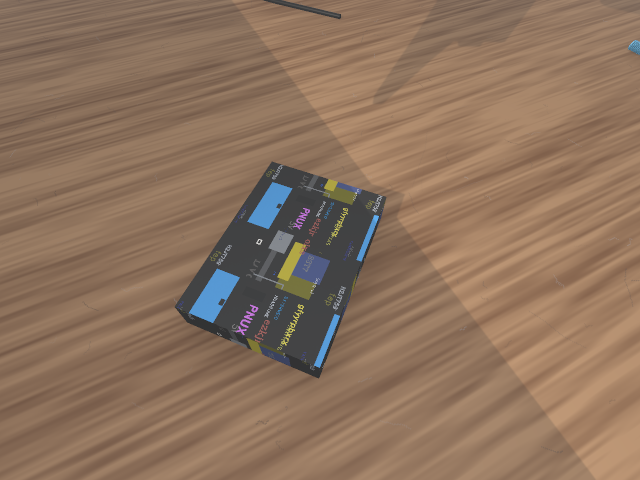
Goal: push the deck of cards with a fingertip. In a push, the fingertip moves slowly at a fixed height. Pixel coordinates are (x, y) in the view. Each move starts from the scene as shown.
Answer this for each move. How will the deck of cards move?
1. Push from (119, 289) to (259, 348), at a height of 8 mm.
It slides, and turns counterclockwise by about 30° (seen from above).
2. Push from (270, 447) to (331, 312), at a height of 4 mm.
It slides, and turns counterclockwise by about 20° (seen from above).
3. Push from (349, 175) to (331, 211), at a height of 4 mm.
It slides along with almost no turn.
